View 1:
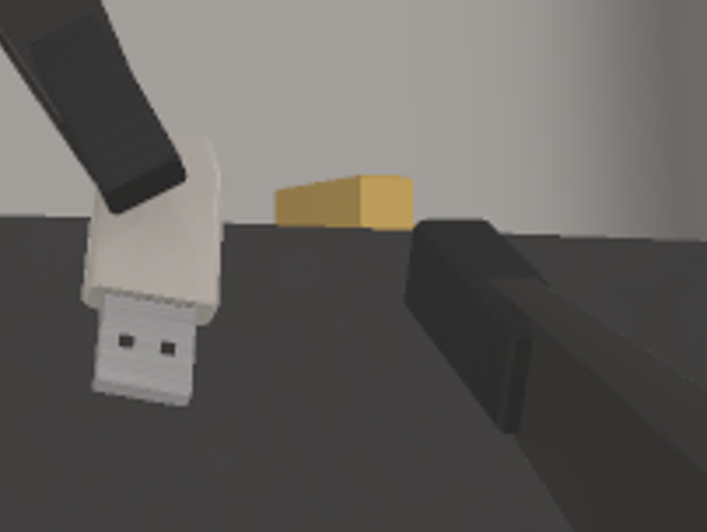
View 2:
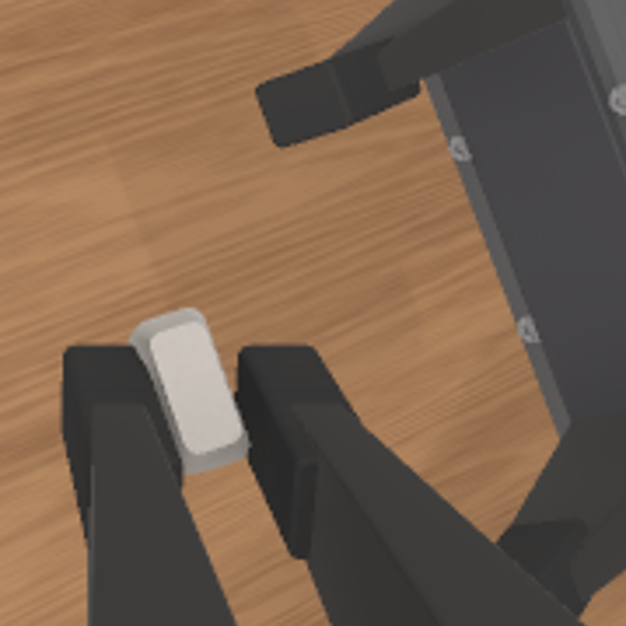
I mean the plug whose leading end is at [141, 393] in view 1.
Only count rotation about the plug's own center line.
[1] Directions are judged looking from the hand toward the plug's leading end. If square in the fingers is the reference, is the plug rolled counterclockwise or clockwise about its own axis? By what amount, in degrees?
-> counterclockwise, 17°
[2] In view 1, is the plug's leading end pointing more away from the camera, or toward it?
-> toward
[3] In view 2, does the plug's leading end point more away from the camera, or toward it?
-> away
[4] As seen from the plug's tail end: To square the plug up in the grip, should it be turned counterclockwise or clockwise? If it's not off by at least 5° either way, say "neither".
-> clockwise
